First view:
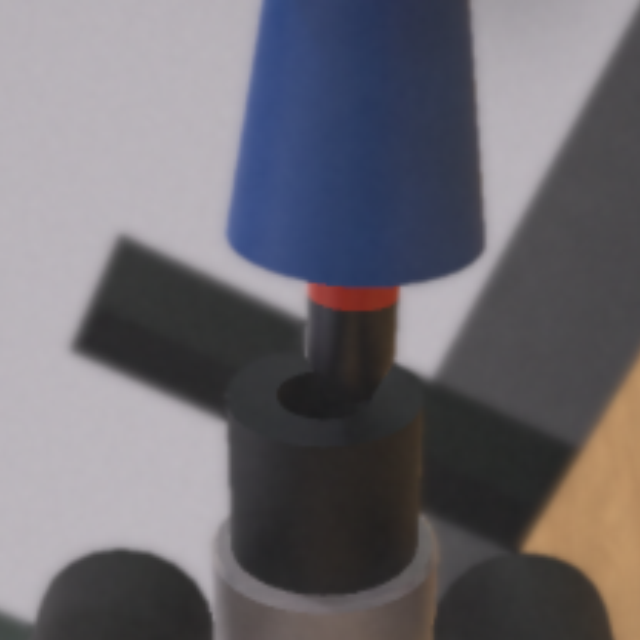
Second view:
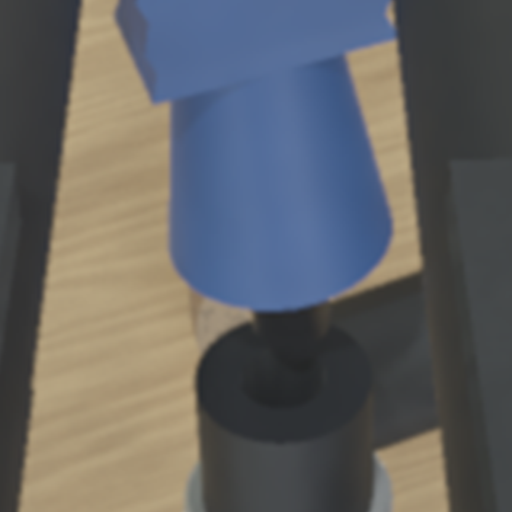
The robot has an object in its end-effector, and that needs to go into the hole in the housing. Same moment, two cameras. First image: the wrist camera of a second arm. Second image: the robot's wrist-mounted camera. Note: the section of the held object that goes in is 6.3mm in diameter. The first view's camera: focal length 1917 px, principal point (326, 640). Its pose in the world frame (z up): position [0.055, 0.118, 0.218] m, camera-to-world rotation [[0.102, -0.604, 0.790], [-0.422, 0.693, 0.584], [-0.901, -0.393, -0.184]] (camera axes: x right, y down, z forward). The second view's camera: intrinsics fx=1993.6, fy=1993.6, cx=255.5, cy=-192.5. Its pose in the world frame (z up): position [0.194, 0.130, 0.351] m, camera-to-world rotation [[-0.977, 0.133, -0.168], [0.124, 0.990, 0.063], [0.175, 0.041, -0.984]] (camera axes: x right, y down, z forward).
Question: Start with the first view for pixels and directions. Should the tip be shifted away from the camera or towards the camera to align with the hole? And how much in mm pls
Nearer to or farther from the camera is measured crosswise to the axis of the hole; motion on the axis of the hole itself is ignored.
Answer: away, 1.6 mm
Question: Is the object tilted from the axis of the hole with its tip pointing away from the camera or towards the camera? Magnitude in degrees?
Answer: towards, 4°
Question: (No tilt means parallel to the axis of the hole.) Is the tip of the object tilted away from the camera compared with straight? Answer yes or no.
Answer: no
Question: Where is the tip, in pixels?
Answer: (348, 391)
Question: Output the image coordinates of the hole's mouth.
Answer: (324, 394)
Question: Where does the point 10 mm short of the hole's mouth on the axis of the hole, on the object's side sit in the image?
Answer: (324, 264)
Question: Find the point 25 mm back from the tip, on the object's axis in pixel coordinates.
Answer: (365, 26)
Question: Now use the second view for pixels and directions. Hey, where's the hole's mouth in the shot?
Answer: (283, 376)
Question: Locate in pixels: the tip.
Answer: (295, 345)
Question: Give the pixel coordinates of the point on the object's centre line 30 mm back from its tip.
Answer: (253, 28)
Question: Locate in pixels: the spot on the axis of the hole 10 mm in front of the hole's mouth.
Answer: (278, 277)
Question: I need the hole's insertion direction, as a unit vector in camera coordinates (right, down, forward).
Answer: [0.04, 0.88, 0.47]
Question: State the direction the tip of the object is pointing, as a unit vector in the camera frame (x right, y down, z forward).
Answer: [0.11, 0.88, 0.46]
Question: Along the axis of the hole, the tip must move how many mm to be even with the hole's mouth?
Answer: 1.2 mm
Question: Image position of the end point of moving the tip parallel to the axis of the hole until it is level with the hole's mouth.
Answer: (296, 357)
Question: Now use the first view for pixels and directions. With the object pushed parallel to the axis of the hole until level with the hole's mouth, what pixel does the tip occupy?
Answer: (348, 406)
